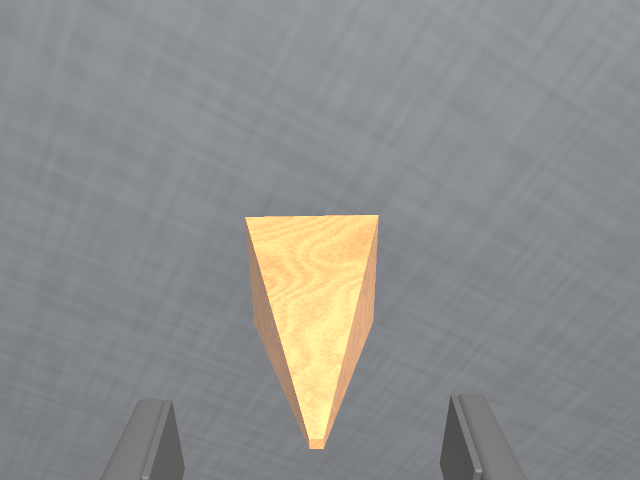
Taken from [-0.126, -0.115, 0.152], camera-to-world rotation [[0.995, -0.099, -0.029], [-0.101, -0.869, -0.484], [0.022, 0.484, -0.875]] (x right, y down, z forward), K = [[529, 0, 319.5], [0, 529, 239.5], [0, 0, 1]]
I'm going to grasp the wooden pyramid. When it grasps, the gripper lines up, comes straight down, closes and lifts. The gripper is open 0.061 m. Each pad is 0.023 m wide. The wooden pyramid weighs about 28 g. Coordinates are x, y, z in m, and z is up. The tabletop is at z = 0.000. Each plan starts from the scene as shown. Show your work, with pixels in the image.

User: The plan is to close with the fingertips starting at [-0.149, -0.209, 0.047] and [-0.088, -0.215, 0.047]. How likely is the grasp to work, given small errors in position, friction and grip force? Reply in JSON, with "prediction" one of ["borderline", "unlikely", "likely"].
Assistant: Open fingertips: [260, 365] and [493, 361]
Their height above the table: 0.047 m
Way in: clear.
The fingers overlap it by 0.024 m from their tips.
Width at the pads: 0.016 m
Once gripped, the pads press on it about 15° from head-on.
Weight: about 28 g
Center of mass: [313, 305], 0.000 m horizontally from the middle of where it's gripped
The pads can hold that.
Answer: {"prediction": "likely"}

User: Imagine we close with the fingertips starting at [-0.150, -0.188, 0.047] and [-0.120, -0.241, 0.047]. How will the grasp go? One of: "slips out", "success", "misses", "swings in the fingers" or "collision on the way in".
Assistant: Open fingertips: [239, 301] and [375, 441]
Their height above the table: 0.047 m
Way in: clear.
The fingers overlap it by 0.024 m from their tips.
Width at the pads: 0.021 m
Once gripped, the pads press on it about 20° from head-on.
Weight: about 28 g
Center of mass: [313, 305], 0.000 m horizontally from the middle of where it's gripped
The pads can hold that.
Answer: success

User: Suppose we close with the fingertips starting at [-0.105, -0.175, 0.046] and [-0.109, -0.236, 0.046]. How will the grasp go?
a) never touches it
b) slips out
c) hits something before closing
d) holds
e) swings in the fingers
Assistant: Open fingertips: [427, 233] and [412, 422]
Their height above the table: 0.046 m
Way in: clear.
Between the pads: nothing. They close 0.007 m to the side of it.
Answer: a

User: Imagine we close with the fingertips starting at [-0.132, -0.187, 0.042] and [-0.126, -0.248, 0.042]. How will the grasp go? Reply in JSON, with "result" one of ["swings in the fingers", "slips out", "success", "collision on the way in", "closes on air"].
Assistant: Open fingertips: [315, 279] and [355, 444]
Their height above the table: 0.042 m
Way in: clear.
The fingers overlap it by 0.029 m from their tips.
Width at the pads: 0.021 m
Once gripped, the pads press on it about 15° from head-on.
Weight: about 28 g
Center of mass: [313, 305], 0.002 m horizontally from the middle of where it's gripped
The pads can hold that.
Answer: {"result": "success"}

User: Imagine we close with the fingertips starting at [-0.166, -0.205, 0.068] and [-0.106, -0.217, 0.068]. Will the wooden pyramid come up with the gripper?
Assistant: Open fingertips: [174, 426] and [443, 438]
Their height above the table: 0.068 m
Way in: clear.
The fingers overlap it by 0.003 m from their tips.
Width at the pads: 0.004 m
Once gripped, the pads press on it about 15° from head-on.
Weight: about 28 g
Center of mass: [313, 305], 0.000 m horizontally from the middle of where it's gripped
The pads can hold that.
Answer: Yes.

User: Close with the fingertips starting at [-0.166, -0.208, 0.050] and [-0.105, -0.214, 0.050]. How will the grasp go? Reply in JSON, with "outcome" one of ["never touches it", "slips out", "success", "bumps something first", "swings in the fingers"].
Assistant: Open fingertips: [192, 377] and [429, 373]
Their height above the table: 0.050 m
Way in: clear.
The fingers overlap it by 0.021 m from their tips.
Width at the pads: 0.014 m
Once gripped, the pads press on it about 15° from head-on.
Weight: about 28 g
Center of mass: [313, 305], 0.000 m horizontally from the middle of where it's gripped
The pads can hold that.
Answer: {"outcome": "success"}

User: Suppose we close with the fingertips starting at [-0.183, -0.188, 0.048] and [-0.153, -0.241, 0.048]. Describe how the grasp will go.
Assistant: Open fingertips: [103, 315] and [261, 452]
Their height above the table: 0.048 m
Way in: clear.
Between the pads: nothing. They close 0.009 m to the side of it.
Answer: The fingers miss it, and close on air.
